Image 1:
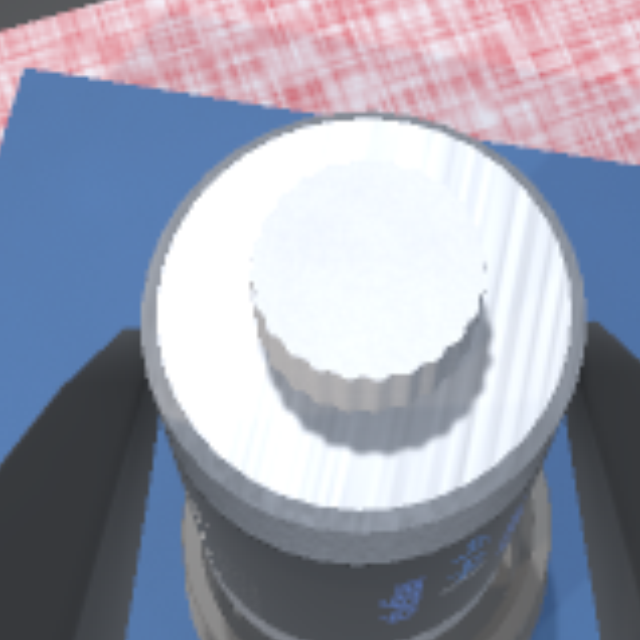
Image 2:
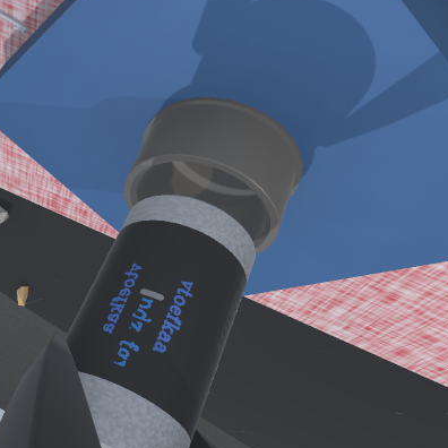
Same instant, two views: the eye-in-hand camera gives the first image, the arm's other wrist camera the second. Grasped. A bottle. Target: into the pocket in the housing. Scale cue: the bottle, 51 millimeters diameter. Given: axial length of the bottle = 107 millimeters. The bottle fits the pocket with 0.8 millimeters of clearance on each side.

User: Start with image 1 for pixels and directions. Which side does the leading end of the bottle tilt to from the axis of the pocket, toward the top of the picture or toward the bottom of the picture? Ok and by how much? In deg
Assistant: 0.1° down

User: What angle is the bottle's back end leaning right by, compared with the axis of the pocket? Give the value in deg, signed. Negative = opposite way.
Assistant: +0.9

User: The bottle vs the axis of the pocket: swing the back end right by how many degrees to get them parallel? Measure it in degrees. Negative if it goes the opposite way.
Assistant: -0.9

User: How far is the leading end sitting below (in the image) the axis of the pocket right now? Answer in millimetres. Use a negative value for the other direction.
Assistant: -0.7
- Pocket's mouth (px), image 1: (368, 520)
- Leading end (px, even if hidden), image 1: (358, 501)
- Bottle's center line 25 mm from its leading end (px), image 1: (359, 462)
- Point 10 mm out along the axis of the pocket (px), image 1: (369, 507)
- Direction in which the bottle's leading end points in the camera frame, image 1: [-0.11, 0.44, 0.89]
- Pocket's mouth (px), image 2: (196, 211)
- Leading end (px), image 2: (190, 236)
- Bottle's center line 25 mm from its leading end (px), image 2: (168, 287)
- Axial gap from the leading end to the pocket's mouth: 11.1 mm
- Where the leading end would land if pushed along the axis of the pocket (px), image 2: (199, 215)
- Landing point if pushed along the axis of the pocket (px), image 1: (358, 516)
